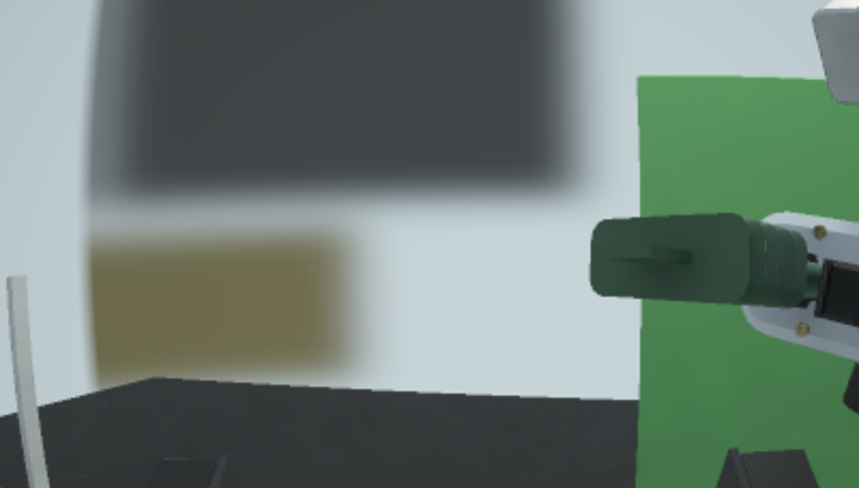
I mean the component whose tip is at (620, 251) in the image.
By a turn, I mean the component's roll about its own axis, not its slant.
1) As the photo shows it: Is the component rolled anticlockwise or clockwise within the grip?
anticlockwise

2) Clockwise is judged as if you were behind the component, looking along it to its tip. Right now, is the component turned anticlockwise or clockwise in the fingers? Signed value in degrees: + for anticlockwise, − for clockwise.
-9

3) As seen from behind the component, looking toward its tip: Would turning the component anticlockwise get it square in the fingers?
yes

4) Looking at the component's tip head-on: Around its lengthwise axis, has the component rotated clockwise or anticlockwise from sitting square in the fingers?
anticlockwise
